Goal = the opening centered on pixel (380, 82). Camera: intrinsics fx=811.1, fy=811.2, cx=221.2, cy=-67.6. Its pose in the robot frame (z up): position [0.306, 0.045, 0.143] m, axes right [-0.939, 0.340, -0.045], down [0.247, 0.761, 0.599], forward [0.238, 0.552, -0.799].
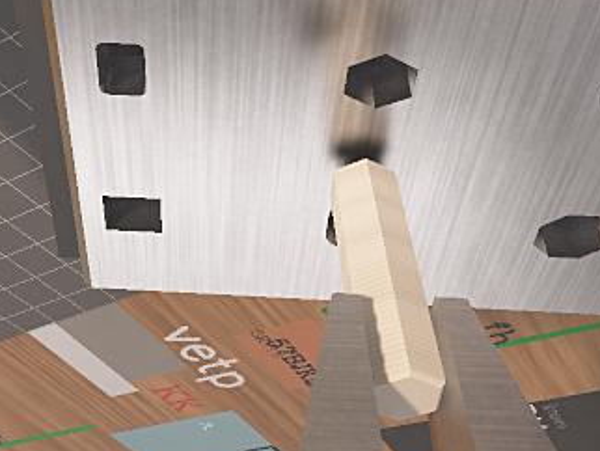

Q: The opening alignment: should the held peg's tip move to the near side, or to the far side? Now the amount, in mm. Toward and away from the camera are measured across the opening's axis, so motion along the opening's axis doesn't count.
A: Near side, 17 mm
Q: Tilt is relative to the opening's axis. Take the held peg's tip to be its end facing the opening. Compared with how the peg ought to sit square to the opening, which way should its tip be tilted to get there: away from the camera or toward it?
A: Toward it
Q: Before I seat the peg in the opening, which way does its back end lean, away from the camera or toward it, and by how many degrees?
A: Toward the camera, by 5.5 degrees.
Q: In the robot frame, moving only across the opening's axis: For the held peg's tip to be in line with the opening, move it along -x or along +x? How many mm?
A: -x, 7 mm
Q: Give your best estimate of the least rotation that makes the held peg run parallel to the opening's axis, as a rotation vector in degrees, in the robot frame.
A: [-5, 5, 0]
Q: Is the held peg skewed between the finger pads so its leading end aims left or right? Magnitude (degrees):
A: Left, 1.7 degrees
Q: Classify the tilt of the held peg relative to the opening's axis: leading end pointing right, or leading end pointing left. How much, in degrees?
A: Left, 3.8 degrees
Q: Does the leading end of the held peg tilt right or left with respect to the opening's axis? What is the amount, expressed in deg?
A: Left, 3.8 degrees
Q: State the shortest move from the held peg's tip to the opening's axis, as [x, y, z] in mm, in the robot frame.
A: [-6.5, -15.8, 0.0]
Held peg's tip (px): [361, 180]
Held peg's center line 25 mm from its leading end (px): [396, 358]
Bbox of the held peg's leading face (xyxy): [334, 160, 389, 200]
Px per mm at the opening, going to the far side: 5.5
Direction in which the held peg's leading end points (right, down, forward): [0.00, -0.51, 0.86]
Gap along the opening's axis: 2 mm
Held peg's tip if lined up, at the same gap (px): [382, 94]
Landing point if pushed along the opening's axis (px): [360, 167]
